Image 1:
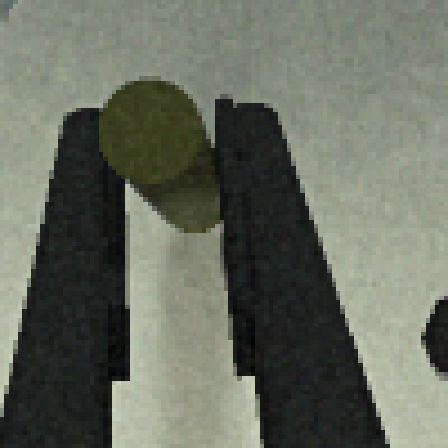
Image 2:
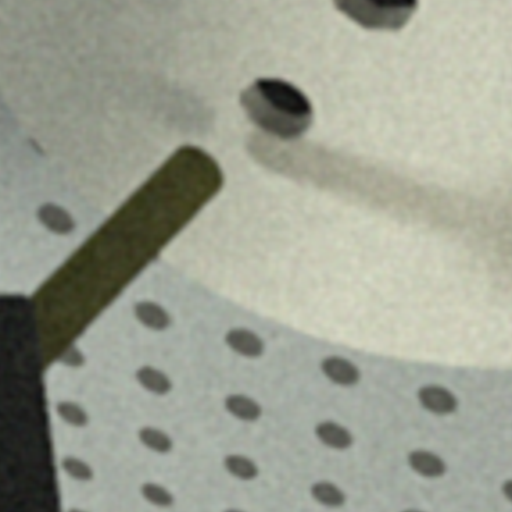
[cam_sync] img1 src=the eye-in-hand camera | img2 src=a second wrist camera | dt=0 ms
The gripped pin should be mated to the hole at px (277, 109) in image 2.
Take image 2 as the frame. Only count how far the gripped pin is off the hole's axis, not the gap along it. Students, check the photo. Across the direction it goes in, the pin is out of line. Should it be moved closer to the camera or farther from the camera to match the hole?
Closer
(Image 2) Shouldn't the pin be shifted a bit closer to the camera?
Yes
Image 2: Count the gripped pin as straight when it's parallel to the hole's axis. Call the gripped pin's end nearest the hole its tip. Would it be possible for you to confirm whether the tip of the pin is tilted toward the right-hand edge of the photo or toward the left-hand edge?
It is tilted toward the right-hand edge.
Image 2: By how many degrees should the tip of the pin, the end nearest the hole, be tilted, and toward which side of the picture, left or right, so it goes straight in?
11° to the left
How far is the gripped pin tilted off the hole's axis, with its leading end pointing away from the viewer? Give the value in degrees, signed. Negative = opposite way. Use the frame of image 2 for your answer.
-3
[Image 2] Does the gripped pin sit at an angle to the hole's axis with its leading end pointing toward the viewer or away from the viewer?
Toward
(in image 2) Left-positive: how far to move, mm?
-3.9 mm
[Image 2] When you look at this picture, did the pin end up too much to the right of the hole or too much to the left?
left
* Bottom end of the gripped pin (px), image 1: (194, 196)
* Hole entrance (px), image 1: (263, 252)
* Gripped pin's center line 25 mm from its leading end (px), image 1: (178, 173)
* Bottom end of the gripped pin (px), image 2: (198, 169)
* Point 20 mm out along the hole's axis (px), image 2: (207, 232)
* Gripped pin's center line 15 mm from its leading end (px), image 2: (117, 252)
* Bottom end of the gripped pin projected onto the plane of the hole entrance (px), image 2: (220, 132)
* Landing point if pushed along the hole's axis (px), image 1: (197, 187)
